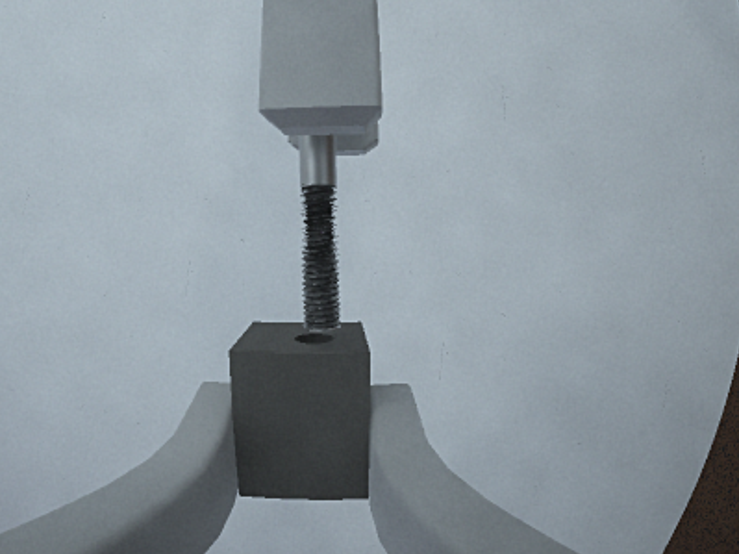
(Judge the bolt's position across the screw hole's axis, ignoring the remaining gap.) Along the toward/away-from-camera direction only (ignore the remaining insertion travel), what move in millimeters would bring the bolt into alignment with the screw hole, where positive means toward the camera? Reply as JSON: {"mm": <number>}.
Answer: {"mm": -4}
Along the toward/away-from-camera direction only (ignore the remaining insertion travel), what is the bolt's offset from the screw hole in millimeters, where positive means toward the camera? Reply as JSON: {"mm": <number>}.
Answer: {"mm": 4}
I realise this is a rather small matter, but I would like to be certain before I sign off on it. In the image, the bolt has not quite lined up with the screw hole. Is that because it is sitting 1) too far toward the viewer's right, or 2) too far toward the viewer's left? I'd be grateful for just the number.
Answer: 1
